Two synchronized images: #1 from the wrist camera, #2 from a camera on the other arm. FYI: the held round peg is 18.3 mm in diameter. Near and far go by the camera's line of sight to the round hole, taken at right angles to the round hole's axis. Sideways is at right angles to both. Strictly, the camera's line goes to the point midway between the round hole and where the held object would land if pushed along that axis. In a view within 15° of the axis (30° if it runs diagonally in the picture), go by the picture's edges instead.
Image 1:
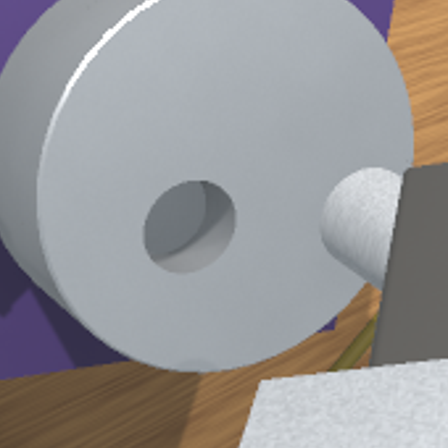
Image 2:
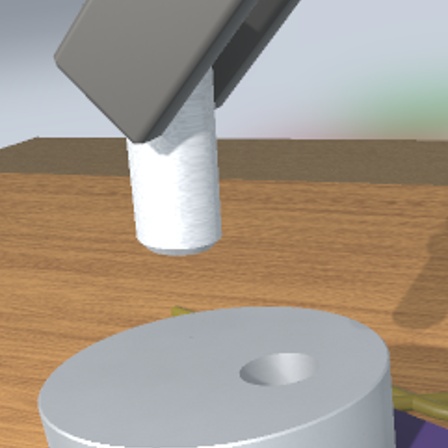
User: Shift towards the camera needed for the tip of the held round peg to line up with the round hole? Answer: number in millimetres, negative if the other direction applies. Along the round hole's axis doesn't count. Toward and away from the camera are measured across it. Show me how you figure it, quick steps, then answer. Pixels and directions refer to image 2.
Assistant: Image 2: tip at (180, 244), round hole at (279, 368)
Image 1: tip at (360, 212), round hole at (191, 227)
Let g be the gap along the axis, d the offset away from image 2's camera, and s the offset to the right in image 2
s ≈ -17.7 mm
In image 2 it looks 29.3 mm out along the axis: 0.92 g + 0.38 d + 0.02 s = 29.3
In image 1 it looks 22.5 mm out along the axis: 0.55 g + 0.83 d - 0.05 s = 22.5
Solving: g = 29.6 mm, d = 6.4 mm
Answer: 6.4
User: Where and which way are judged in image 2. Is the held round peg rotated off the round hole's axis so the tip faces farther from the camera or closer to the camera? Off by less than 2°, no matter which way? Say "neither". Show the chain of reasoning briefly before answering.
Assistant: If it were straight, the held round peg would be seen about 75° from end-on
It's seen about 72° from end-on
Its back end leans 75 - 72 = 3° closer to the camera, so its tip points farther from the camera
Answer: Farther
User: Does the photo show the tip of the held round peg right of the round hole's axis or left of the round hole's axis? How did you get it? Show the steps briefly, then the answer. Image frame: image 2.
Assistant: Tip at (180, 244), round hole at (279, 368)
Gap along the axis ≈ 29.3 mm
Pushed straight in, it lands at (202, 369)
Its miss has a component of 76.1 px left
Scale that way ≈ 4.3 px/mm
Offset = 76.1 / 4.3 = 17.7 mm
Answer: Left
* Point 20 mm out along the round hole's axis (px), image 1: (248, 261)
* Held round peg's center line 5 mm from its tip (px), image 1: (375, 222)
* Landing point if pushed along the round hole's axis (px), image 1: (269, 171)
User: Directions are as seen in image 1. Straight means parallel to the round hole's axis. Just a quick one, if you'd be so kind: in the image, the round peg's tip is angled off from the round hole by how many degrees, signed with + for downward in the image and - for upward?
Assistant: -5°
